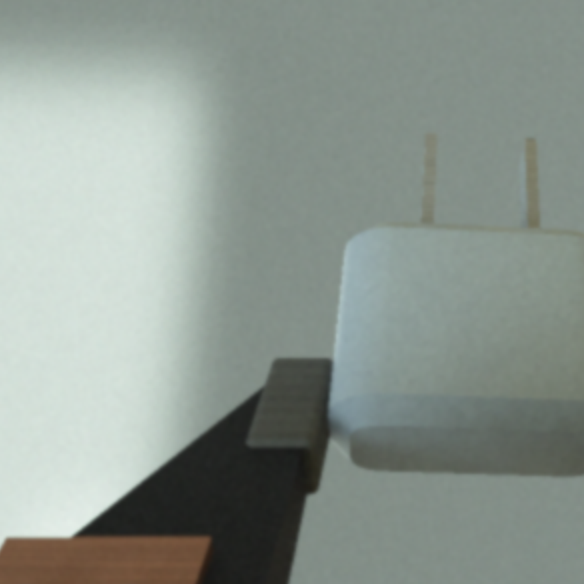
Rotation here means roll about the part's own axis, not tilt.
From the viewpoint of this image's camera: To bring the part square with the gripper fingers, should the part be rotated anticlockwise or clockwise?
anticlockwise
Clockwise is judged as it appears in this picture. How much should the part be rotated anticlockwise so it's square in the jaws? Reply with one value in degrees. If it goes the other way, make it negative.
5
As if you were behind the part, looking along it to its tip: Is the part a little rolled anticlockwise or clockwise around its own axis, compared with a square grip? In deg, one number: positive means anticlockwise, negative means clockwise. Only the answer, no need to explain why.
-5
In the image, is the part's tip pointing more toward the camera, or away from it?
away
